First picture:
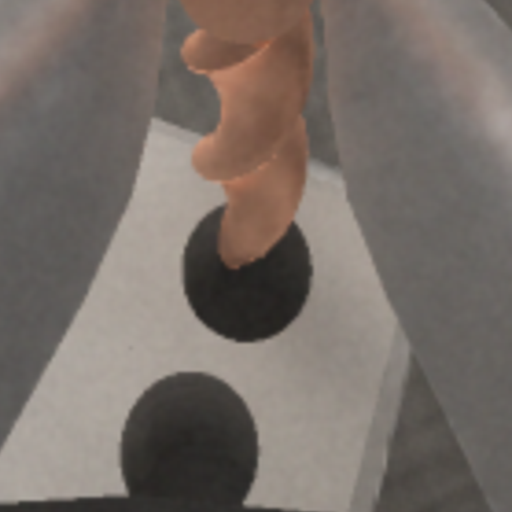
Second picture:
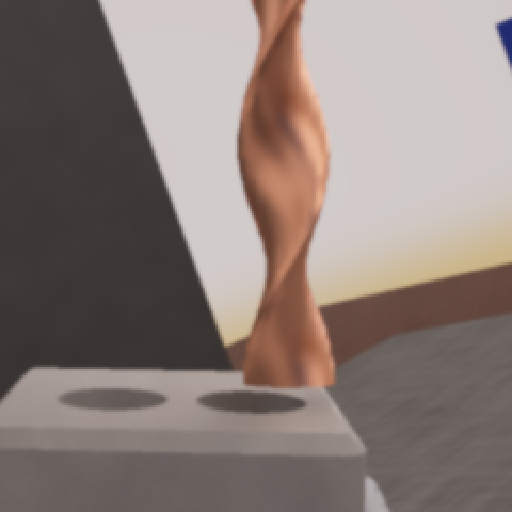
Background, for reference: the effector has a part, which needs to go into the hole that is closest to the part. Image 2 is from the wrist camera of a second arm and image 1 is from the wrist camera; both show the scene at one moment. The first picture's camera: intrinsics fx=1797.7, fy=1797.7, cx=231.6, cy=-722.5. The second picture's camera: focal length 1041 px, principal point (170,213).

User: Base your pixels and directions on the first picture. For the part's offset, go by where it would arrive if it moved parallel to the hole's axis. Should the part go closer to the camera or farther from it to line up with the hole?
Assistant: Closer

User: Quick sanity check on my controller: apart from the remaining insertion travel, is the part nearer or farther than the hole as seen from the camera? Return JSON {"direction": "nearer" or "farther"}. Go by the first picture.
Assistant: {"direction": "farther"}

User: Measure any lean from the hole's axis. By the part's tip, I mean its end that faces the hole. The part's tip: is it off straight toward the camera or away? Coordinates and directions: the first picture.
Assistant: Away, by 3°.
